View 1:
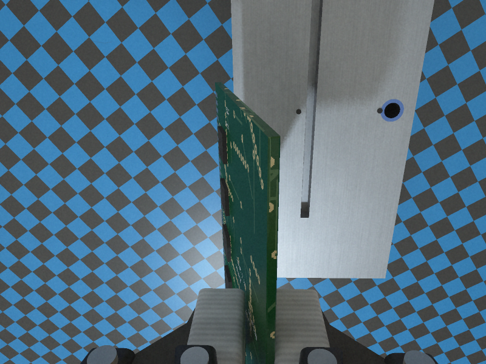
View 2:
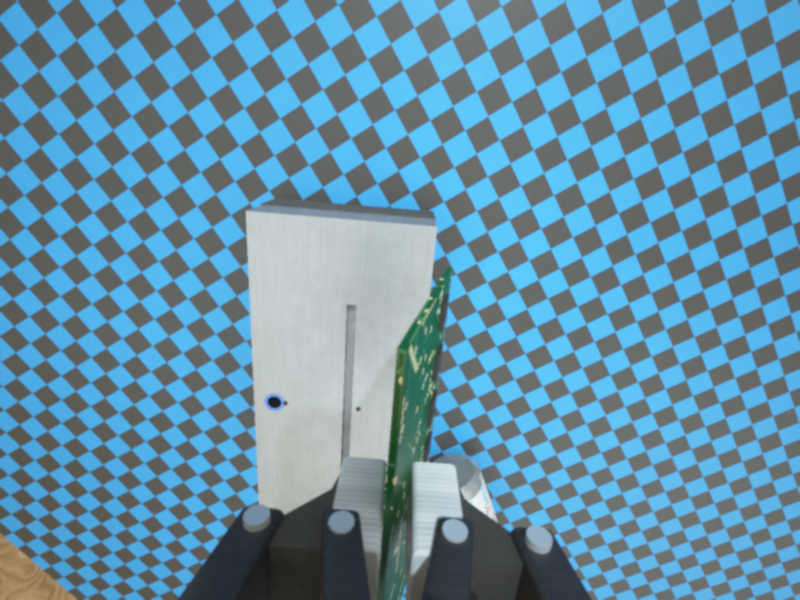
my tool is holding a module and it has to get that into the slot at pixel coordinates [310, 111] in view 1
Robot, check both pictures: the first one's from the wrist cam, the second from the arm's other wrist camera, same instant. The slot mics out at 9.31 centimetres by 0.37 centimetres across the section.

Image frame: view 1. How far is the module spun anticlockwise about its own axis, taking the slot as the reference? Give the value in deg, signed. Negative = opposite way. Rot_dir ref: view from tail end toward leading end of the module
0
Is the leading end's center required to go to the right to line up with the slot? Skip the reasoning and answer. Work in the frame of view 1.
yes
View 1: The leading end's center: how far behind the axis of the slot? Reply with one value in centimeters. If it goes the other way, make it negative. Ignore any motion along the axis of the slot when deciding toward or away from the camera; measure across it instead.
2.53
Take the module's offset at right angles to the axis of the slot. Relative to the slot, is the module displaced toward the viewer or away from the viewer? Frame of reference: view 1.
Away from the viewer
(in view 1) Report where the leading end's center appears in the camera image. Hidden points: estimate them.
[224, 230]
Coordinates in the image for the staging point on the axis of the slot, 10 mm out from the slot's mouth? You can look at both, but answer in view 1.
[314, 117]
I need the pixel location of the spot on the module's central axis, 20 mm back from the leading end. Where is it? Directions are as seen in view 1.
[235, 269]
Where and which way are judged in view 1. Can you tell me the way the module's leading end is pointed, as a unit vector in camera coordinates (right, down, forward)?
[-0.19, -0.39, 0.90]
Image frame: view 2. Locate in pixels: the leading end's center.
[432, 409]
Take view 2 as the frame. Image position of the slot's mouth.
[347, 407]
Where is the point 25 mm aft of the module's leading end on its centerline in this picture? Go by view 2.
[415, 462]
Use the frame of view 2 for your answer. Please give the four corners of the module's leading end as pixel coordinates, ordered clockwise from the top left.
[446, 274], [451, 275], [421, 516], [417, 515]
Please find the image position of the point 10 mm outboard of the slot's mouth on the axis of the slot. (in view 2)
[343, 422]
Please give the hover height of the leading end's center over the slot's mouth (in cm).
3.94 cm
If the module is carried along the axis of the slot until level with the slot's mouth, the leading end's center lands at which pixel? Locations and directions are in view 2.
[427, 351]
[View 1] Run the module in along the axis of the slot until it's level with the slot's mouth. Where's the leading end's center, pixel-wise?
[232, 181]
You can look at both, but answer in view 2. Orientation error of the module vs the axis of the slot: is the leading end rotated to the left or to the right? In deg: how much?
right, 13°
